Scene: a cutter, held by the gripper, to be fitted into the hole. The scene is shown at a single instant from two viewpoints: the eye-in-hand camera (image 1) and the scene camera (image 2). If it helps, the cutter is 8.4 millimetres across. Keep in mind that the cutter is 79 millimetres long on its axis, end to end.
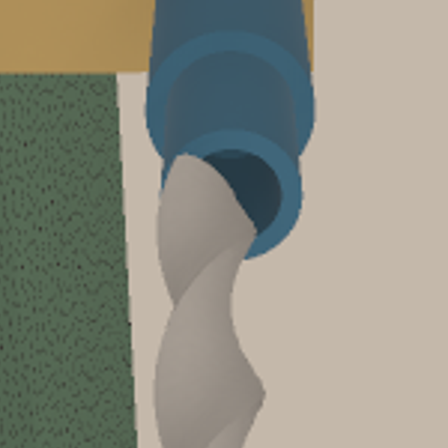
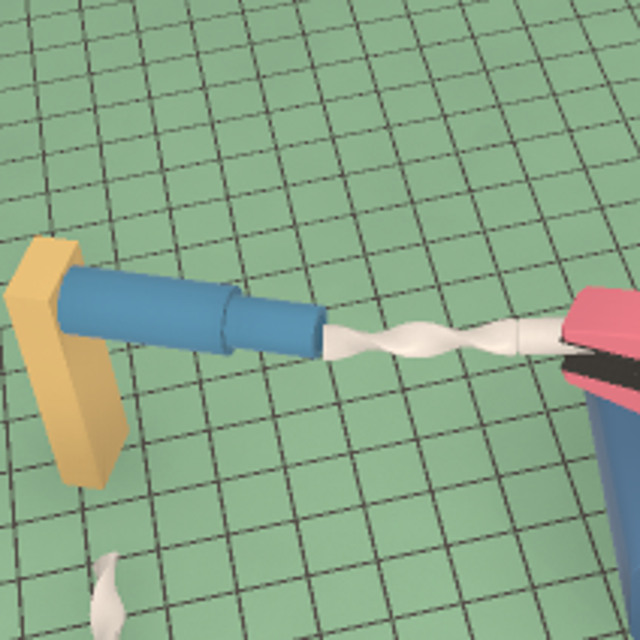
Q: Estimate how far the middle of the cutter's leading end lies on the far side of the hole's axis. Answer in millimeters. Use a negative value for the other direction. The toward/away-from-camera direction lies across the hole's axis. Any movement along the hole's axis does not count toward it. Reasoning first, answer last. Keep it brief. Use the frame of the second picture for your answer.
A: The second picture: leading end at [323, 342], hole at [320, 332]
The first picture: leading end at [205, 188], hole at [231, 196]
Let g be the gap along the axis, d the offset away from the second picture's camera, and s the offset downward in the second picture
s ≈ 2.2 mm
In the second picture it looks 1.0 mm out along the axis: 0.97 g + 0.25 d = 1.0
In the first picture it looks -2.2 mm across the axis (right is positive): -0.77 d - 0.64 s = -2.2
Solving: g = 0.8 mm, d = 1.0 mm
Answer: 1.0
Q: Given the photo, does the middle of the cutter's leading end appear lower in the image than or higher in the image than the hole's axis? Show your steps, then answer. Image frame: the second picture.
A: Leading end at [323, 342], hole at [320, 332]
Gap along the axis ≈ 0.8 mm
Pushed straight in, it lands at [320, 342]
Its miss has a component of 9.7 px toward the bottom of the picture
Scale that way ≈ 4.4 px/mm
Offset = 9.7 / 4.4 = 2.2 mm
Answer: lower
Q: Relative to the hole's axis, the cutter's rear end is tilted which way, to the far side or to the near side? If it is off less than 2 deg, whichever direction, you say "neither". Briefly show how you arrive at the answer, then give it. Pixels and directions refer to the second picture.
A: If it were straight, the cutter would be seen about 76° from end-on
It's seen about 82° from end-on
Its rear end leans 82 - 76 = 6° to the far side, so its leading end points to the near side
Answer: far side
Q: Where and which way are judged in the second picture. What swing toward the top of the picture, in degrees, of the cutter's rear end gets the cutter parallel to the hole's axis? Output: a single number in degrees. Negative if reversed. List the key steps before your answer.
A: Leading end at [323, 342]
50 mm back along its center line: [544, 336]
If it were straight, that would be at [540, 371]
The difference has a component of 35.7 px toward the top of the picture
At about 4.47 px/mm, that's 35.7 / 4.47 = 8.0 mm
Its rear end leans asin(8.0 / 50) = 9° that way, so its leading end points toward the bottom of the picture
Answer: -9
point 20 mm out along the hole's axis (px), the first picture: [232, 296]
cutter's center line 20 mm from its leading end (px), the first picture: [208, 332]
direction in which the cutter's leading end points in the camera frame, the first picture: [-0.01, -0.57, 0.82]
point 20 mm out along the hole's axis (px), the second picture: [405, 343]
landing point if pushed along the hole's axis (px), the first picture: [205, 185]
